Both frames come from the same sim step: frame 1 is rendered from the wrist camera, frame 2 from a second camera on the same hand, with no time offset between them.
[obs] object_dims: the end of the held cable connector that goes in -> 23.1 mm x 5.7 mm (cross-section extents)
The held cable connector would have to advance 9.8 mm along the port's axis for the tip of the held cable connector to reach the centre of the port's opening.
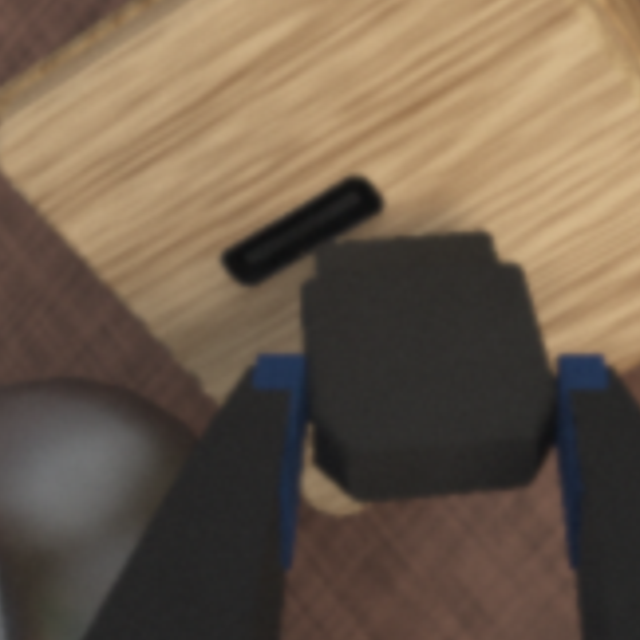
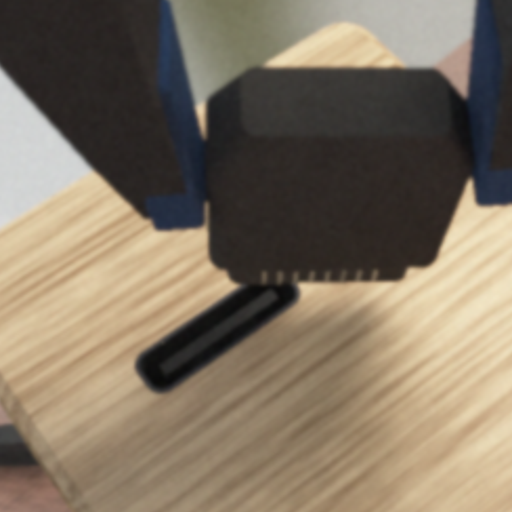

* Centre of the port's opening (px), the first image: (301, 231)
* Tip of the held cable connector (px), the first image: (403, 252)
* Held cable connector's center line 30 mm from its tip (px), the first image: (434, 420)
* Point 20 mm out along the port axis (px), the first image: (288, 318)
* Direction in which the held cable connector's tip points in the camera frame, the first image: [-0.13, -0.53, 0.84]
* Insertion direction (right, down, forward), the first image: [0.00, -0.44, 0.90]
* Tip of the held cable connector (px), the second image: (316, 263)
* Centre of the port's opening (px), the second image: (218, 328)
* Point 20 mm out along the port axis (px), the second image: (196, 251)
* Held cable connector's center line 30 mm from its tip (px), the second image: (338, 141)
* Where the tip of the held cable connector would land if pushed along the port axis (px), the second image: (321, 300)
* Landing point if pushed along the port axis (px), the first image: (405, 212)
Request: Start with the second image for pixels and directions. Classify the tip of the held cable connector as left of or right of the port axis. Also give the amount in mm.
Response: Right, 14.3 mm
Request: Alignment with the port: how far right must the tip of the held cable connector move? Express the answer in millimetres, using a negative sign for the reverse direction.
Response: -14.3
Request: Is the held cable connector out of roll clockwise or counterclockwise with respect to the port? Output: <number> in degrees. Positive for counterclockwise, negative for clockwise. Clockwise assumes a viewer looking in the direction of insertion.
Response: -34
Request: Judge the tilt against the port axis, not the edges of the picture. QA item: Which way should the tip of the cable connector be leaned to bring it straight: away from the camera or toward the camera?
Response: The tip should be leaned 7° toward the camera.
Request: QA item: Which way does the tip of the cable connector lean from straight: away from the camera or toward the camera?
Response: The tip leans 7° away from the camera.
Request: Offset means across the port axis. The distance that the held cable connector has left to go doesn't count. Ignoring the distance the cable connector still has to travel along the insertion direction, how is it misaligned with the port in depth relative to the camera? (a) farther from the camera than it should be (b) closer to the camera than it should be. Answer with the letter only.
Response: a
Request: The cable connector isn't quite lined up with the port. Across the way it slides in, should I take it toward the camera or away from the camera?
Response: toward
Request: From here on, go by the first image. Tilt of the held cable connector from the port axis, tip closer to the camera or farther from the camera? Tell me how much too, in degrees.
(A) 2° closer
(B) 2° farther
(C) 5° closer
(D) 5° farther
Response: C
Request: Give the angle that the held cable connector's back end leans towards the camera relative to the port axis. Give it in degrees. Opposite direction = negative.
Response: -5
